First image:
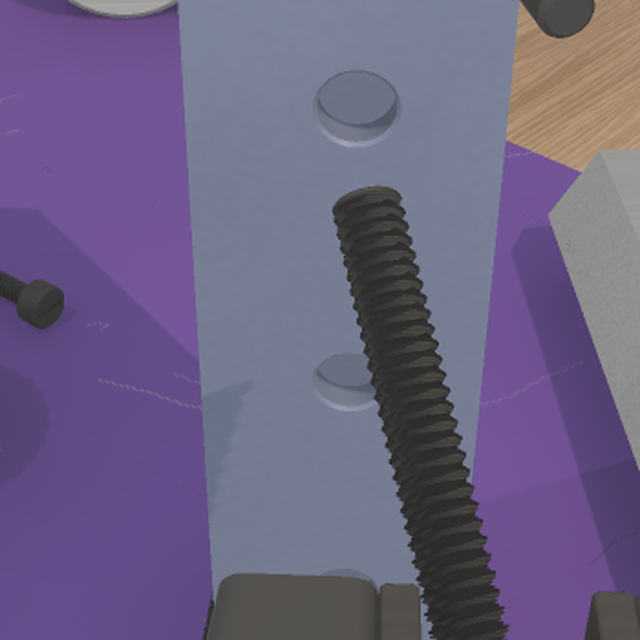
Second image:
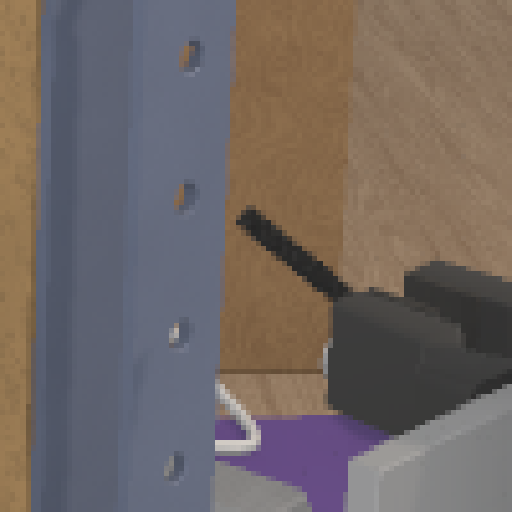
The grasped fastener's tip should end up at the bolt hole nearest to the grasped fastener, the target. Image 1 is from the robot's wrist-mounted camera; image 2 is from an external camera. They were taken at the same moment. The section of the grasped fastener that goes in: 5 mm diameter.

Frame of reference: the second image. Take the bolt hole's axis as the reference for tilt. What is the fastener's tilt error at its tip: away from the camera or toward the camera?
The tip is off by 26.0° toward the camera.
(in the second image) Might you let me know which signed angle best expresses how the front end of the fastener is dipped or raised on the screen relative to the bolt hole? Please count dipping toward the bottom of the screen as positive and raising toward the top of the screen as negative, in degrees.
-20.4°
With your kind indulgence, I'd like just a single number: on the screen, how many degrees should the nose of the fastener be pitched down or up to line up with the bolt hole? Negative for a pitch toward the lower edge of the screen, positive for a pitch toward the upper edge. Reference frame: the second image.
-20.4°
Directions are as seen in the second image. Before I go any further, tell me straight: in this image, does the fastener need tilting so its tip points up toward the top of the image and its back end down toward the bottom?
No
